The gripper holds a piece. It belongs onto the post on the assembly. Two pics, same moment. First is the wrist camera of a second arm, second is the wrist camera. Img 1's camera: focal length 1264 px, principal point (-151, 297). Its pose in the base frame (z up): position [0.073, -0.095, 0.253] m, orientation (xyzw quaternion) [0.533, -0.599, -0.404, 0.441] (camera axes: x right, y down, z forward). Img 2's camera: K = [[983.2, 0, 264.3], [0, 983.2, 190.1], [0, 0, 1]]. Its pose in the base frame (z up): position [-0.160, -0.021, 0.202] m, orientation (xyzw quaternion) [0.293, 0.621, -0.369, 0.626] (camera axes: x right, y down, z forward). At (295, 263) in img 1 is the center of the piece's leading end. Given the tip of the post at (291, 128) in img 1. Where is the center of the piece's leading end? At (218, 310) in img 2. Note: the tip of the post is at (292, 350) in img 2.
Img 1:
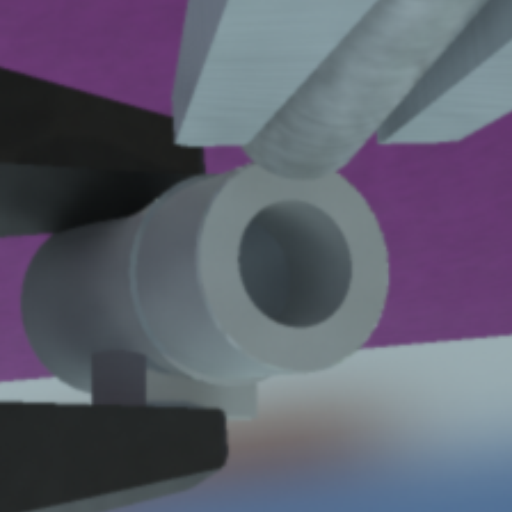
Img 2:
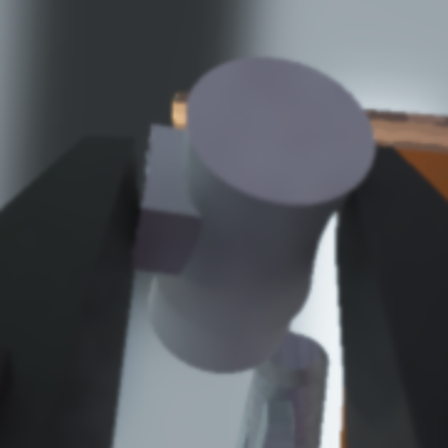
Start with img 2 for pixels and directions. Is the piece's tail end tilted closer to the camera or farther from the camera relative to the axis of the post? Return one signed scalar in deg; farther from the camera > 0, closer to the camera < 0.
-17
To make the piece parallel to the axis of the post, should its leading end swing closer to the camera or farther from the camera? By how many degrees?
17° closer
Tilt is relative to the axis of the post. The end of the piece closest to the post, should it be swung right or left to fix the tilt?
It should be swung right.
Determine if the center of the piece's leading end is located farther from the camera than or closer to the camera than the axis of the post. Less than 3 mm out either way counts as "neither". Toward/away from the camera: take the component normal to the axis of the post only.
neither
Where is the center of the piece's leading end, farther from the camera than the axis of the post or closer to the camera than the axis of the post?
farther
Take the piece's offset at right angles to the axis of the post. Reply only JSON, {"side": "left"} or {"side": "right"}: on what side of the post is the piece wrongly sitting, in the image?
{"side": "left"}
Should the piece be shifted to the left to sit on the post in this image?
No
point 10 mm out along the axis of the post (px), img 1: (264, 165)
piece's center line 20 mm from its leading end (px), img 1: (196, 285)
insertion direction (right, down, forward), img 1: [-0.04, -0.28, -0.96]
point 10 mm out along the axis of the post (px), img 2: (295, 304)
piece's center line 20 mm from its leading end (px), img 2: (242, 240)
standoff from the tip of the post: 7.0 mm
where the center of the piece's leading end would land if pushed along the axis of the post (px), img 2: (218, 342)
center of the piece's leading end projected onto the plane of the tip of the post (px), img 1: (316, 241)
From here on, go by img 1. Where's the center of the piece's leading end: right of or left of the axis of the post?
right
